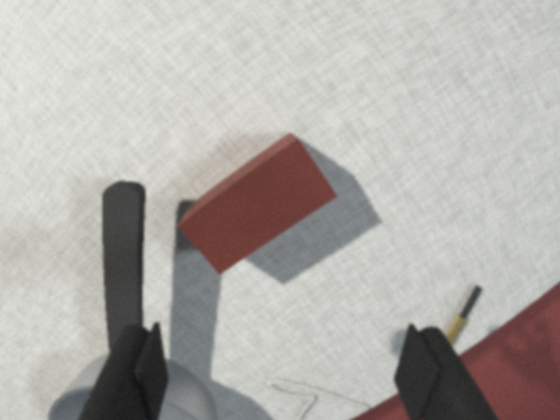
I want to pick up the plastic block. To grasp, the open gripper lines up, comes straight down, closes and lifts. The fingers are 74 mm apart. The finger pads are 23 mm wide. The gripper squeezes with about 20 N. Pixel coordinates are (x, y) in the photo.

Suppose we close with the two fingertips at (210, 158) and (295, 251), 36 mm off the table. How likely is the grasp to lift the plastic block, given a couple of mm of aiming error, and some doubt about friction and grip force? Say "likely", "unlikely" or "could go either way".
likely
